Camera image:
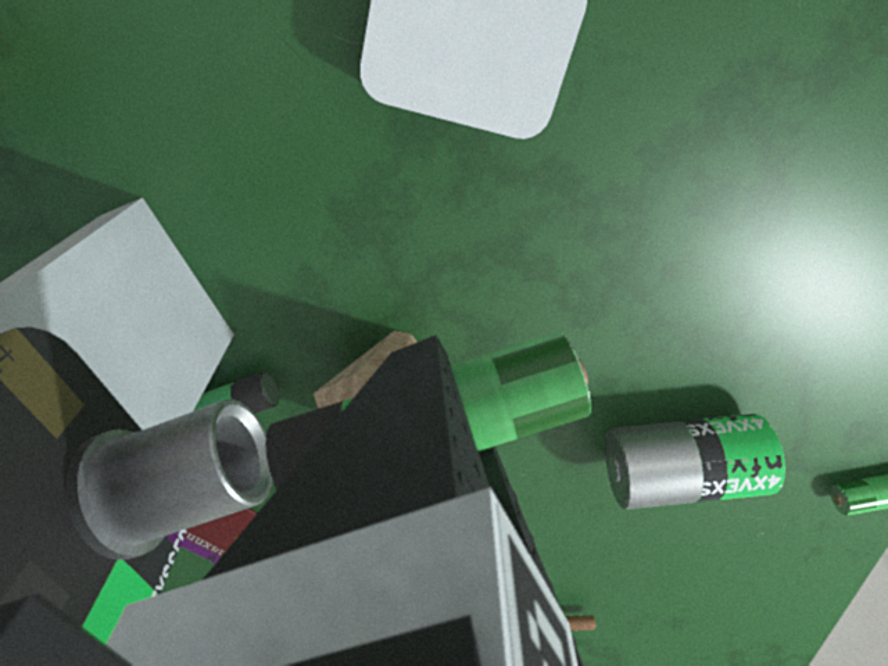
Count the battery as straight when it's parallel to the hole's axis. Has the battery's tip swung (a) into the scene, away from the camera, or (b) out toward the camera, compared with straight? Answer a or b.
b
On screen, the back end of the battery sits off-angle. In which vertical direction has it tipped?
Down
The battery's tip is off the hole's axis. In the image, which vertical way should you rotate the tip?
Down
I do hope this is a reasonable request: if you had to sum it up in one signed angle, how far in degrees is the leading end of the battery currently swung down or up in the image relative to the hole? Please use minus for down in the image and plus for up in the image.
+2°
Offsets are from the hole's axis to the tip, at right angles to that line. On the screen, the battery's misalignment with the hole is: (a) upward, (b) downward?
(b) downward
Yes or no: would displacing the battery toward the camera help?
No
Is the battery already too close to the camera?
Yes
